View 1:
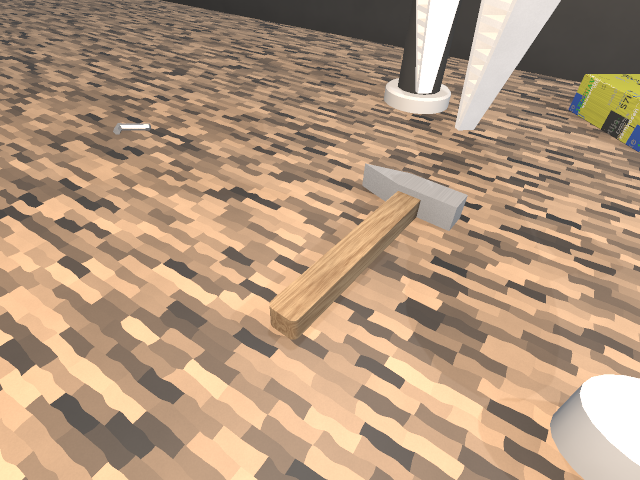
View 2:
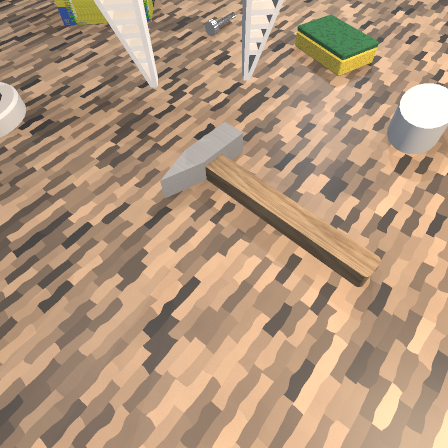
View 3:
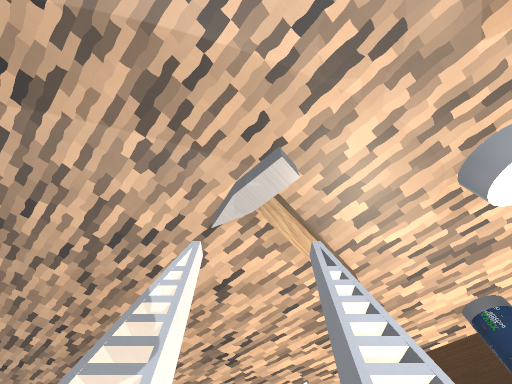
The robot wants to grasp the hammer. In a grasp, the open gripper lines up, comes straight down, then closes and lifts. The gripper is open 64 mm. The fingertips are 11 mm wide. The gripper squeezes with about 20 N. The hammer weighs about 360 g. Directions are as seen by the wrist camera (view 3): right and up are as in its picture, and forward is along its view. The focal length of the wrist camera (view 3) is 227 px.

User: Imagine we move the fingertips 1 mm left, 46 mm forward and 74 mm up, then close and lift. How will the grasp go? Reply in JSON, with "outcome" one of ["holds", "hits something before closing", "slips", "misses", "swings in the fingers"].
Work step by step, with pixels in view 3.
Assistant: Open fingertips: (214, 140) and (295, 140)
Their height above the table: 13 mm
Way in: clear.
Between the pads: nothing. They close 3 mm to the side of it.
Answer: {"outcome": "misses"}

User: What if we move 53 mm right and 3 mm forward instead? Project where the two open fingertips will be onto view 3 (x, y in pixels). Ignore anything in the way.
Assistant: (290, 247) and (397, 247)

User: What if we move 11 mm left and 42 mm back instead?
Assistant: (150, 273) and (308, 273)
